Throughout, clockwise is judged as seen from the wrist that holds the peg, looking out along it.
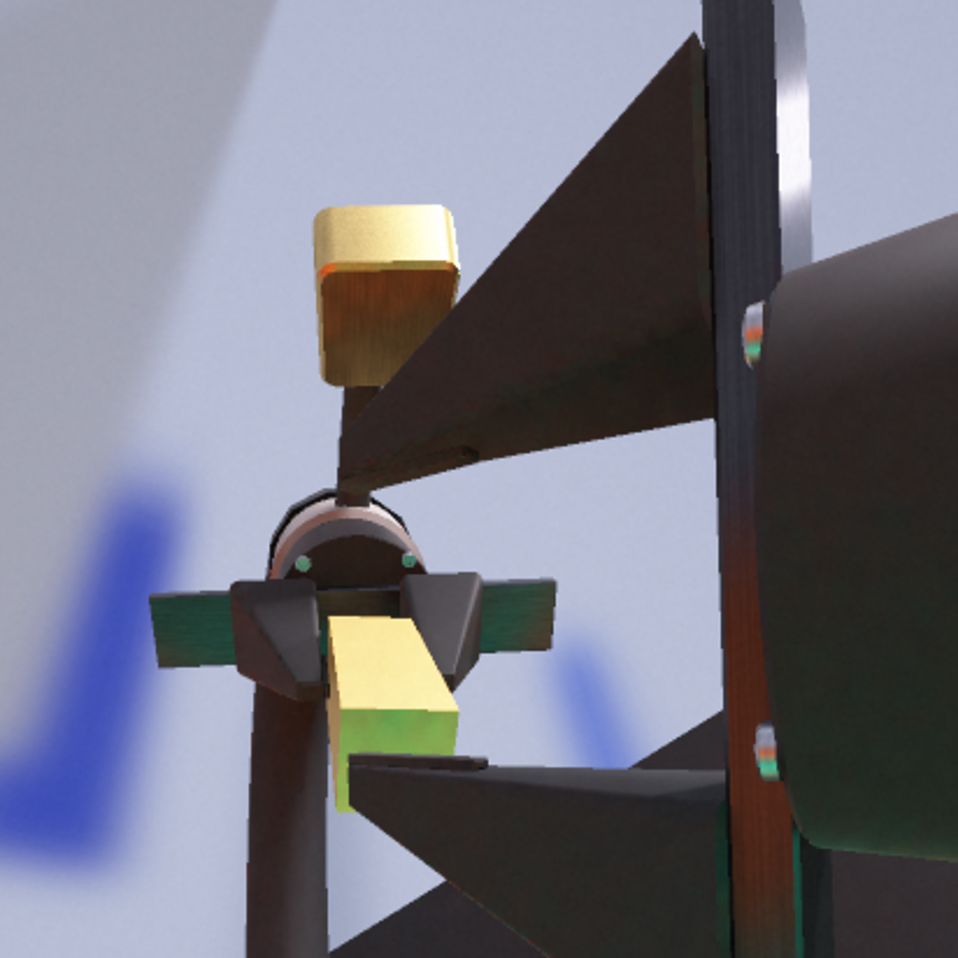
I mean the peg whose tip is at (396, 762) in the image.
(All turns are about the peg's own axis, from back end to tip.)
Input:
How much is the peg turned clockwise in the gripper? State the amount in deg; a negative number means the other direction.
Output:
-5
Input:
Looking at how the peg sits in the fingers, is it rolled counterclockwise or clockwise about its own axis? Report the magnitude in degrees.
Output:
5 degrees counterclockwise
